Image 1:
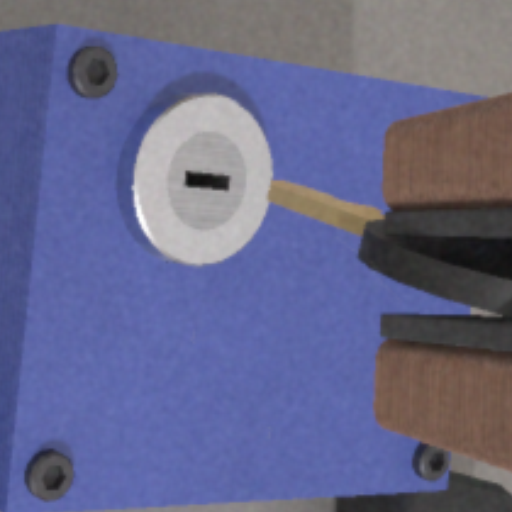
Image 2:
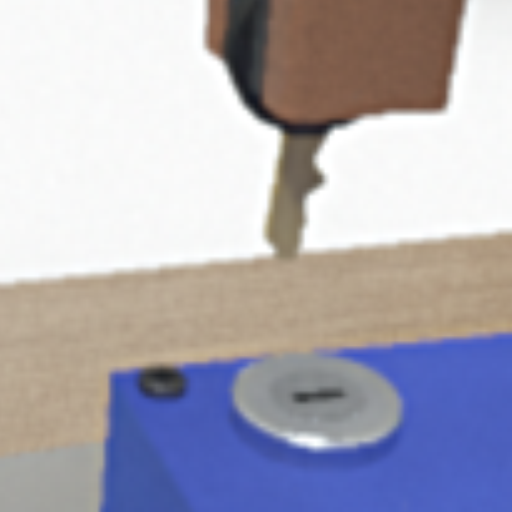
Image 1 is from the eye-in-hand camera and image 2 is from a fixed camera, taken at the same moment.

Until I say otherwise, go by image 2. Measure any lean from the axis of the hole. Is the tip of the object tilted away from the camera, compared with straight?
Yes

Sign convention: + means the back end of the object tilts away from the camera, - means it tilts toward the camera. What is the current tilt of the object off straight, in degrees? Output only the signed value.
-9

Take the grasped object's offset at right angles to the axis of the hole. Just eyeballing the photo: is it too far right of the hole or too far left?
It's too far left.

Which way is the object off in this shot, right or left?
It's off to the left.

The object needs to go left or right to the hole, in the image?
Right

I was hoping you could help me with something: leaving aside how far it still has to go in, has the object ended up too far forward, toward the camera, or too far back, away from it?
forward

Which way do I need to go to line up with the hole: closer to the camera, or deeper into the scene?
Deeper into the scene.

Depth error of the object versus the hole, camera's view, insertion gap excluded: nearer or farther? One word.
nearer

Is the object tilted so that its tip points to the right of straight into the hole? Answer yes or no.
no

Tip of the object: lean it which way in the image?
Right
